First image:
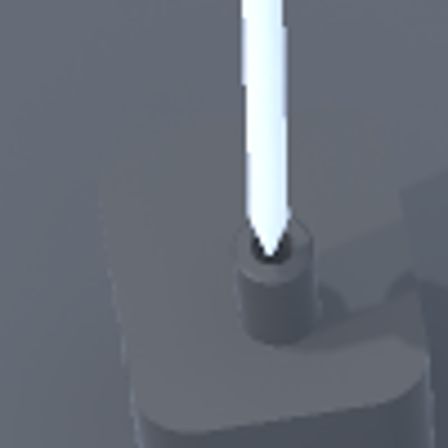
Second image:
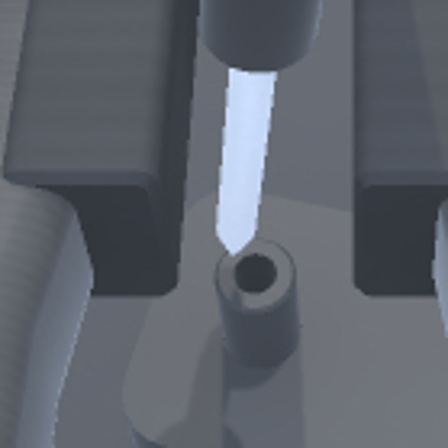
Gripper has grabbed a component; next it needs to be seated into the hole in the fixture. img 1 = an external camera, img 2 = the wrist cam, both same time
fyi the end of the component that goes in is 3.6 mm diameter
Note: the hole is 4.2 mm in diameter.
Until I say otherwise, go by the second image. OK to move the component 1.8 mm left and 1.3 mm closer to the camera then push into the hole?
No. That move goes the wrong way. Swing the component's top 5.7° left and 6.0° farther from the camera, pivoting on its leading end. Move the component 1.8 mm right and 1.3 mm closer to the camera. Then push it straight in.
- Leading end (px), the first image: [269, 253]
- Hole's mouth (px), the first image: [272, 246]
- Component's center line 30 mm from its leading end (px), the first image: [263, 46]
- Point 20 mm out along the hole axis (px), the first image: [260, 135]
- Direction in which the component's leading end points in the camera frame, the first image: [-0.05, 0.54, 0.84]
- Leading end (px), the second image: [233, 252]
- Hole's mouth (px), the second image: [255, 273]
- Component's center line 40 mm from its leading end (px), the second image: [256, 33]
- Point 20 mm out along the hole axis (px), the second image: [242, 161]
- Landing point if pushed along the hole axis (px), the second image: [235, 264]
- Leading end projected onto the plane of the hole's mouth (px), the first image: [271, 266]
